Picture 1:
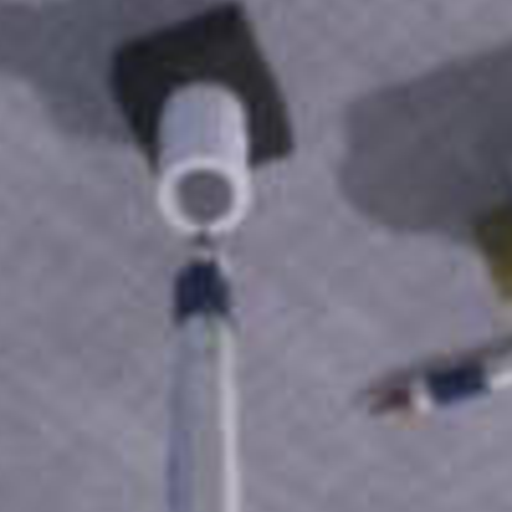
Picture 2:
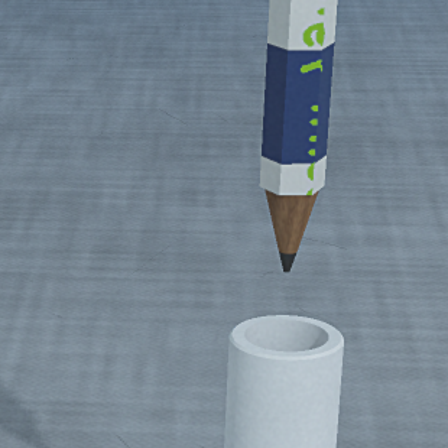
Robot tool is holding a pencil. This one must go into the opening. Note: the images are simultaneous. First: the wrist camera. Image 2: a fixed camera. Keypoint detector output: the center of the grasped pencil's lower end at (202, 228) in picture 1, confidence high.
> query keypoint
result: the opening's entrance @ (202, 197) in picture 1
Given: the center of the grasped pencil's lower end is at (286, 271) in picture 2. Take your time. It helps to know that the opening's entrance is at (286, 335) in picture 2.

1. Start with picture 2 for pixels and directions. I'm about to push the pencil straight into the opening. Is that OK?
Yes. It's lined up and straight, so slide it straight in.
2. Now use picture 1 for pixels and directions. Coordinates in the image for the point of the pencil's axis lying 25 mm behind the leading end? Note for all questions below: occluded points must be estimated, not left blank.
(202, 308)
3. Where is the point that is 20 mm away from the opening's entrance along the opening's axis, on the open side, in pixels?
(202, 254)
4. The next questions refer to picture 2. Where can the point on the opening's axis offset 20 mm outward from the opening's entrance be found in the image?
(294, 202)
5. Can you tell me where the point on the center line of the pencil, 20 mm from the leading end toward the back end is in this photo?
(295, 133)
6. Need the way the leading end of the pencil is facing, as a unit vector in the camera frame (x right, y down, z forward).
[0.02, 0.89, 0.46]
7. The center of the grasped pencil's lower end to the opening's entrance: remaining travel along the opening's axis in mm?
10.0 mm
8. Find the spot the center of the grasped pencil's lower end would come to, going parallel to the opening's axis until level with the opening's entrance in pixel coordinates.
(282, 336)
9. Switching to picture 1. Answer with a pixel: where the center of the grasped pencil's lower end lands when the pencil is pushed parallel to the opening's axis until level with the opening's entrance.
(202, 200)
